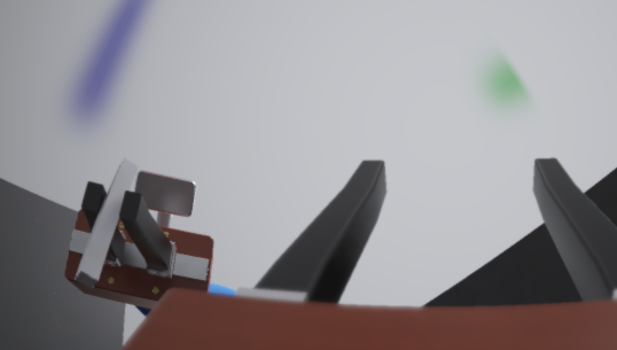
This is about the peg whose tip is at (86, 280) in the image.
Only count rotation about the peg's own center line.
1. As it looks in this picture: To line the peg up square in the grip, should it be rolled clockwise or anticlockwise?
Anticlockwise

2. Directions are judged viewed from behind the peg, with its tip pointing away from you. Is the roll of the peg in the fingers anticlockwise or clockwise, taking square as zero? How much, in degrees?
26.5° anticlockwise

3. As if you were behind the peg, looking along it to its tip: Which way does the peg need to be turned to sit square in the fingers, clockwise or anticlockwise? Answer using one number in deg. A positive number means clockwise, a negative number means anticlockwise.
26.5

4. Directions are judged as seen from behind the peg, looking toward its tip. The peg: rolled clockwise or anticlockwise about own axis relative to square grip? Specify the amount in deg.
26.5° anticlockwise
